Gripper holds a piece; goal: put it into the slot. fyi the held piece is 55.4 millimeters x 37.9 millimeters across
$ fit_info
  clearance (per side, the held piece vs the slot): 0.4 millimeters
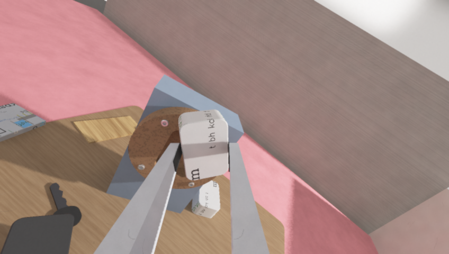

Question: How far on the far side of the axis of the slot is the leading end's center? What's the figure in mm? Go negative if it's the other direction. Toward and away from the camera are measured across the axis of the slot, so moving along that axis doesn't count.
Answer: -29.1

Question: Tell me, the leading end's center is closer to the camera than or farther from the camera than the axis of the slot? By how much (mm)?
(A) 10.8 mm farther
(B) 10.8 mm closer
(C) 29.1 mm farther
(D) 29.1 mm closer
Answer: D

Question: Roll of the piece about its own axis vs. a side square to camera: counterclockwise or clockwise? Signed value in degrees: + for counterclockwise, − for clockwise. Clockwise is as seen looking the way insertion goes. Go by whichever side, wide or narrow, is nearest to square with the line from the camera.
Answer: -11

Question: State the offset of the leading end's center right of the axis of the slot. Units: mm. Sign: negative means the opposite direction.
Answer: 18.6

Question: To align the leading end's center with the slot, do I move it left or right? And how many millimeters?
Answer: Left, 18.6 mm

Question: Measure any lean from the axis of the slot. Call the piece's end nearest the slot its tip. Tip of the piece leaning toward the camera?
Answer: No

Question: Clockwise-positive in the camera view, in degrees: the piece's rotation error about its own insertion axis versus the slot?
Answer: -33°

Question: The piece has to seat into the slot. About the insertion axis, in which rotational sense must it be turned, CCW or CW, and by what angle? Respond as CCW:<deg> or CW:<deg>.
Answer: CW:33
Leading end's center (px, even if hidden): (201, 138)
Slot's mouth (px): (180, 155)
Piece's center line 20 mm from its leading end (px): (205, 149)
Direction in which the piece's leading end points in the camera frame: [-0.26, -0.41, 0.87]
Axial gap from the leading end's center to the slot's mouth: 6.8 mm
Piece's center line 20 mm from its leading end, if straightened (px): (201, 152)
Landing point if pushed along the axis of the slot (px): (202, 134)
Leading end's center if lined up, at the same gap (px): (179, 160)
